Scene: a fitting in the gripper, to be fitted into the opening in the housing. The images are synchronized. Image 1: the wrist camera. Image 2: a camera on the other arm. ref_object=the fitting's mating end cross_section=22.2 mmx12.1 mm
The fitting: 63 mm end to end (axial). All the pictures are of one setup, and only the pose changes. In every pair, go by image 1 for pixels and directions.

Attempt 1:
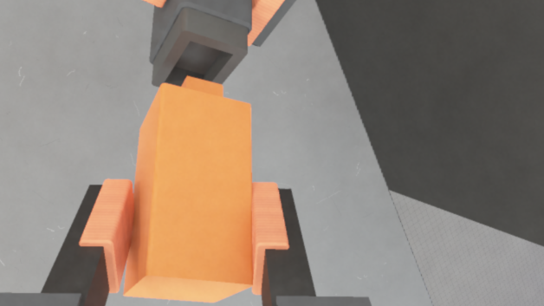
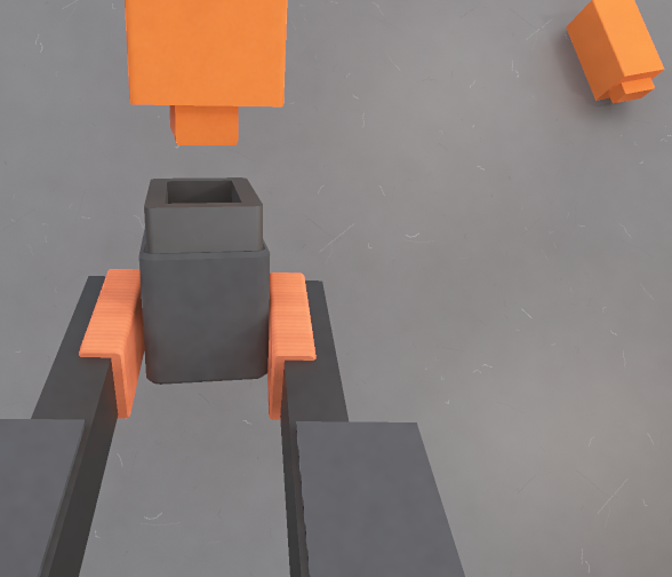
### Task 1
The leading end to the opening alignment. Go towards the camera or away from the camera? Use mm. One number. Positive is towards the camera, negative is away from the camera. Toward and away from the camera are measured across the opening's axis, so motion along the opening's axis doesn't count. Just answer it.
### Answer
0.8
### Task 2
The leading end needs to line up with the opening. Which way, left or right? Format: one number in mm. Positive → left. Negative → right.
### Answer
-0.7
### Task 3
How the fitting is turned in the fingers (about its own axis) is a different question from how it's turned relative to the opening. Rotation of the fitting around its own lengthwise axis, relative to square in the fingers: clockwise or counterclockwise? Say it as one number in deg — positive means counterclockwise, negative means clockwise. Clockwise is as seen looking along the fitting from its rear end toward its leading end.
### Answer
-20.4

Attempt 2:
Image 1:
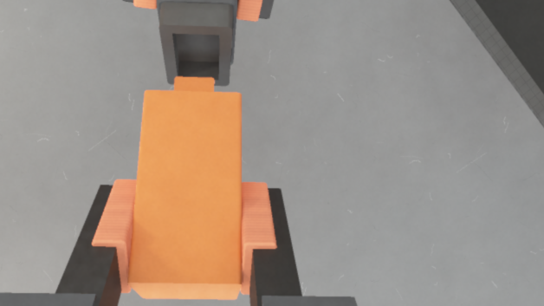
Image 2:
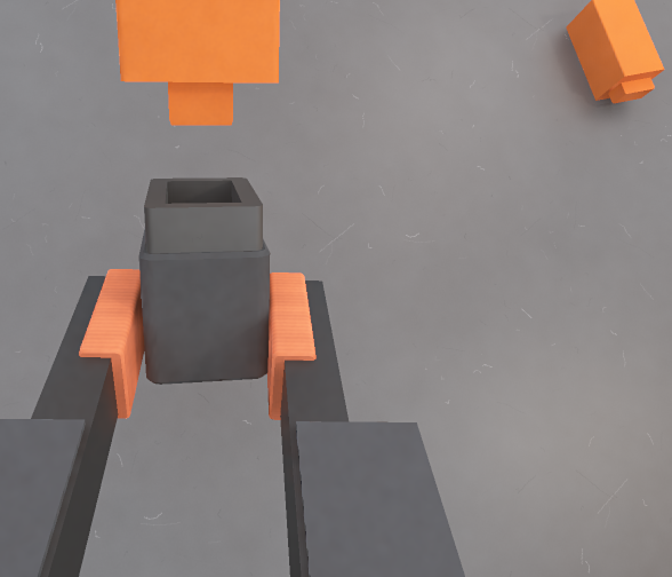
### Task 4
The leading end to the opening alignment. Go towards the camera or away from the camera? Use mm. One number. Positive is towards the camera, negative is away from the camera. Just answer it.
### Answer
0.0
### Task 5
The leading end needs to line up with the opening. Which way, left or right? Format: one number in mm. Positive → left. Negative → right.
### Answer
0.0
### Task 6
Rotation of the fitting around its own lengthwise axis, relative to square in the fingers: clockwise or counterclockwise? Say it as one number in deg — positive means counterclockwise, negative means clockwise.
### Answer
0.0

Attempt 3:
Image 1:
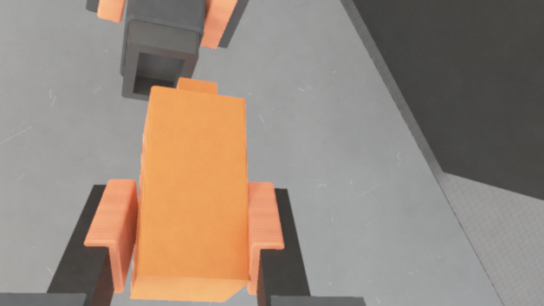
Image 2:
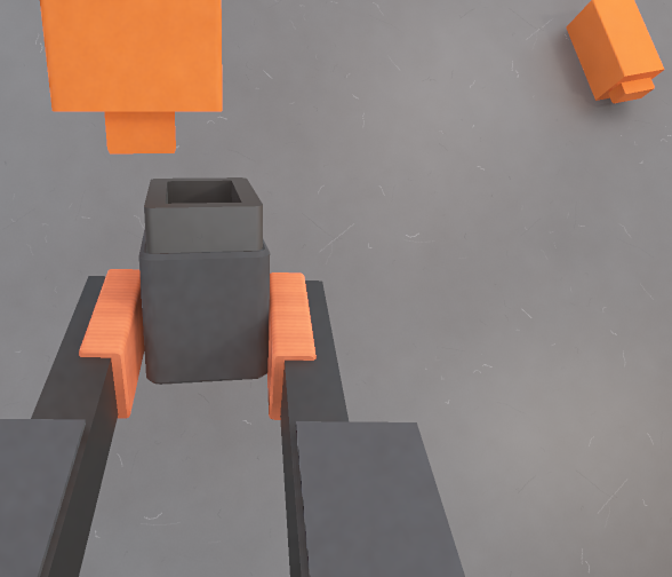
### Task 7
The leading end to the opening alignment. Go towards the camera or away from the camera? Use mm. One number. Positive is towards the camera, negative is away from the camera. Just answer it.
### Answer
-5.2
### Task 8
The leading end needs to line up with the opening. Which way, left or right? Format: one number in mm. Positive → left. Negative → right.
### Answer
12.0
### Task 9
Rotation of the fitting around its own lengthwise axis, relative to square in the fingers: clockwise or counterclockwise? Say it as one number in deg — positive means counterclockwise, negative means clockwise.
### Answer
-12.3

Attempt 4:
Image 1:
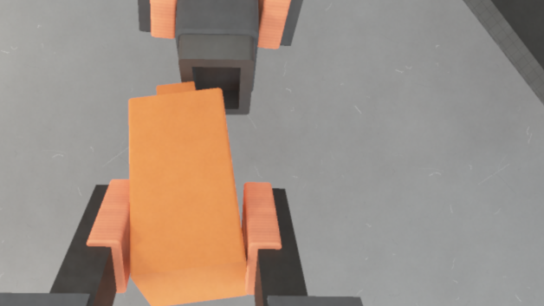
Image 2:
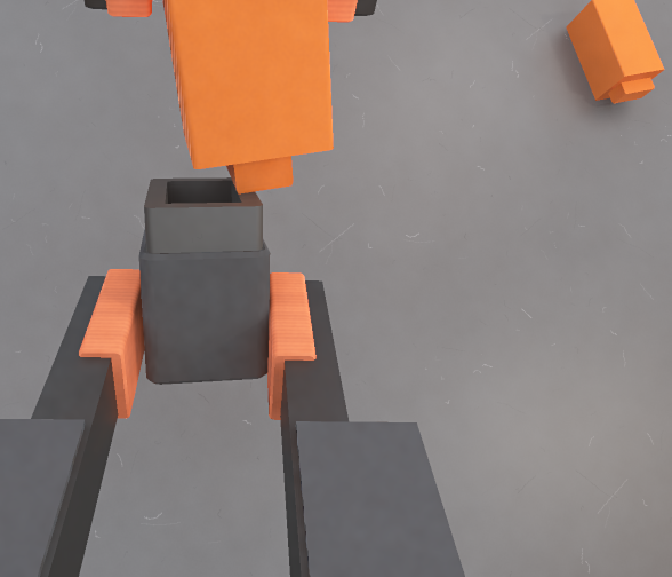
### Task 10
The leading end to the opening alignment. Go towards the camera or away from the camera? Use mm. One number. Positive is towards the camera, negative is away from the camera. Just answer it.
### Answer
6.6
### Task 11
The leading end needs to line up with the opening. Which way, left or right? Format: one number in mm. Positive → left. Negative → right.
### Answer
-12.1
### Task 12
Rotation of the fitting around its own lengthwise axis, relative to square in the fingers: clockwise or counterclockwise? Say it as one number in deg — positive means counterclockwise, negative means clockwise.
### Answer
4.6
